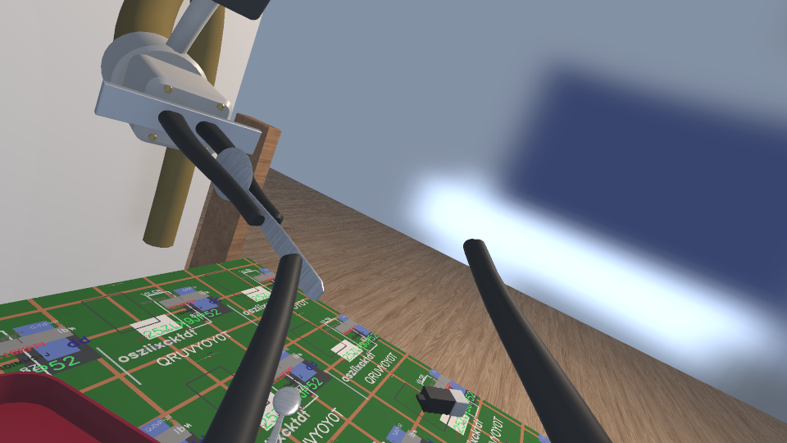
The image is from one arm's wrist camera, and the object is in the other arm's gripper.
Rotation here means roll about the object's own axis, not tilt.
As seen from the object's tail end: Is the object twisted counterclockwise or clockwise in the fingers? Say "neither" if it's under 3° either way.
counterclockwise

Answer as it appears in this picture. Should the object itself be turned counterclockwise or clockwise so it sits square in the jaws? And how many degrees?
counterclockwise, 15°
